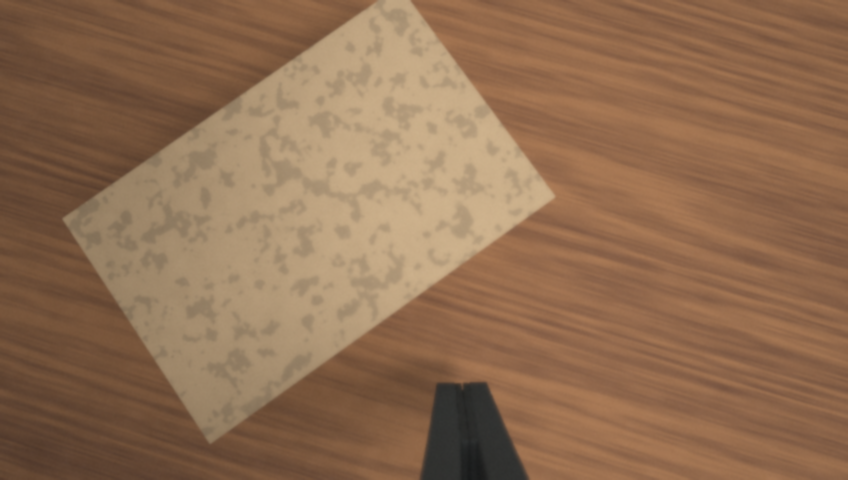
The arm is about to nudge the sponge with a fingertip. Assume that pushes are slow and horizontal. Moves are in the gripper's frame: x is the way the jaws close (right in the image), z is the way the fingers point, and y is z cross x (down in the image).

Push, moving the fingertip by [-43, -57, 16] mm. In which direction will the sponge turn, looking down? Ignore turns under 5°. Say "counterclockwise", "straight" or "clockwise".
straight
